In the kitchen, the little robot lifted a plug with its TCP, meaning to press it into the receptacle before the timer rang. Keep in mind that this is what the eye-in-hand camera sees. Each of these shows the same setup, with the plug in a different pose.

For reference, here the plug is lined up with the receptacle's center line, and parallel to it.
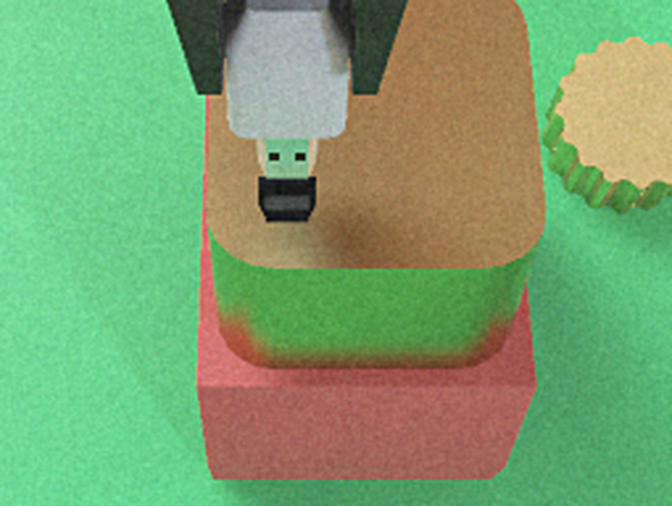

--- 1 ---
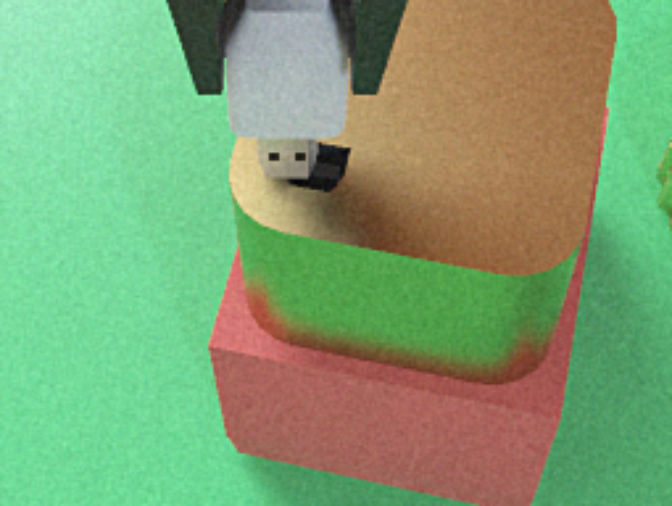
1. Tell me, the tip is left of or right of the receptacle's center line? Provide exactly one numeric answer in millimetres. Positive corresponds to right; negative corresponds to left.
-3.8

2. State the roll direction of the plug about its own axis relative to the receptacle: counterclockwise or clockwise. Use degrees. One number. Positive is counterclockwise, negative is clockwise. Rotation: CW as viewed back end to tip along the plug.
14

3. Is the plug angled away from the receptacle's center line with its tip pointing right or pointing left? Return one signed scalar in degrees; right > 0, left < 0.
-2

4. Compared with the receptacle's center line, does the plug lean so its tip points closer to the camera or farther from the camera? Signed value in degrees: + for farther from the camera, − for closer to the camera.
1

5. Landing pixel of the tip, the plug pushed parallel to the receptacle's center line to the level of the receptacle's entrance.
(287,160)
